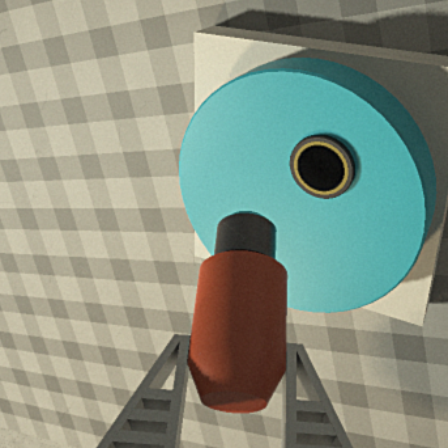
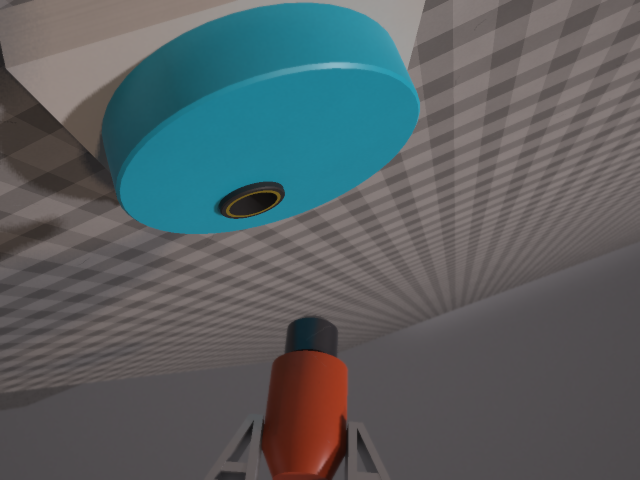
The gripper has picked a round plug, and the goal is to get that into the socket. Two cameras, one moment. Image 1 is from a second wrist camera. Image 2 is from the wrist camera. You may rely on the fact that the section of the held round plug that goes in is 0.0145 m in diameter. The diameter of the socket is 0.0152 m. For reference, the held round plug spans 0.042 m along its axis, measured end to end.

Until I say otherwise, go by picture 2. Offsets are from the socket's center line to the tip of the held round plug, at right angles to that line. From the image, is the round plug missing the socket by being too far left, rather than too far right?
No
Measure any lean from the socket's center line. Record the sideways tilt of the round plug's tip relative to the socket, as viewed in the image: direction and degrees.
Right, 20°
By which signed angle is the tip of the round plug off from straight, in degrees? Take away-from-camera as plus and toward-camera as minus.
+28°
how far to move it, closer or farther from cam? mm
closer, 0.7 mm
